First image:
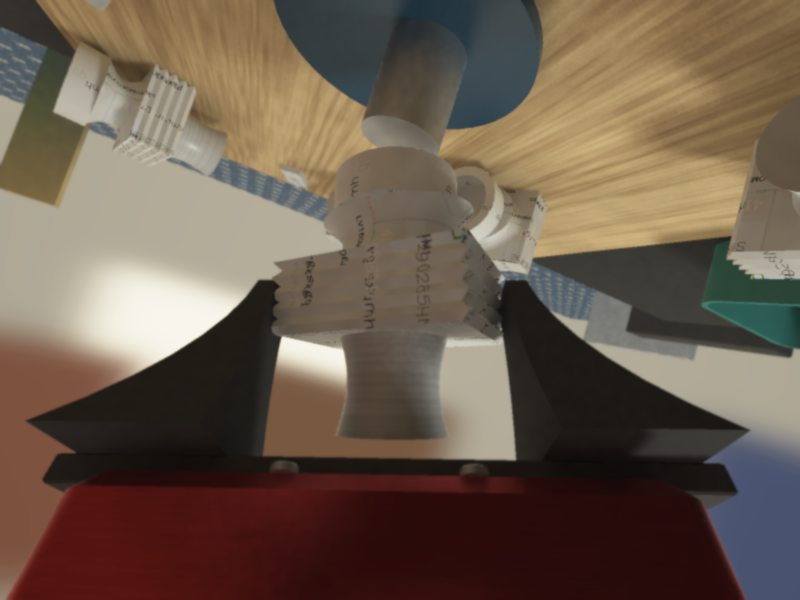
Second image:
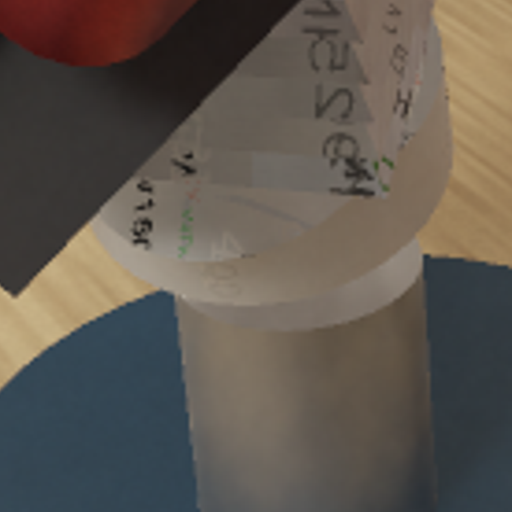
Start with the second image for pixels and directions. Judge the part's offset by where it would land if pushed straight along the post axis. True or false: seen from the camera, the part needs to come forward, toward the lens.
False

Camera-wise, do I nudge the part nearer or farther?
farther

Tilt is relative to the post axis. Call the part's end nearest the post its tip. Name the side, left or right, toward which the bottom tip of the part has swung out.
right

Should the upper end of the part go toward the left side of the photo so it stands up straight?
No

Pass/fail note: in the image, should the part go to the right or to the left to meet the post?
To the right

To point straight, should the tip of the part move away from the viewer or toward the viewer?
toward
